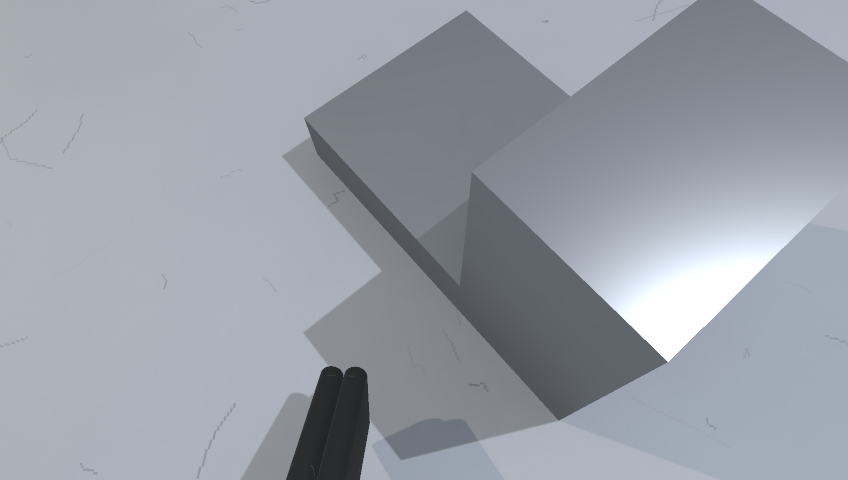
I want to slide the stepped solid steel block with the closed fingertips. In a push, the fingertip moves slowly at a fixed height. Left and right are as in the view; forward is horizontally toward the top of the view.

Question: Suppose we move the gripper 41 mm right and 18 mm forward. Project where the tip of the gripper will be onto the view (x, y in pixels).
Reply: (548, 308)

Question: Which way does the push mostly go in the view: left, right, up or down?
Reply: right

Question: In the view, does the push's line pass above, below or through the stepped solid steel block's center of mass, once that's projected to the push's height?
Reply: Below it

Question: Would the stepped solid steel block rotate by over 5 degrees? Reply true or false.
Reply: true

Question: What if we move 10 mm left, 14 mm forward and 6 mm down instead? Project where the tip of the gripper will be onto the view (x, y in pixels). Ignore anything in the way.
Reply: (305, 337)
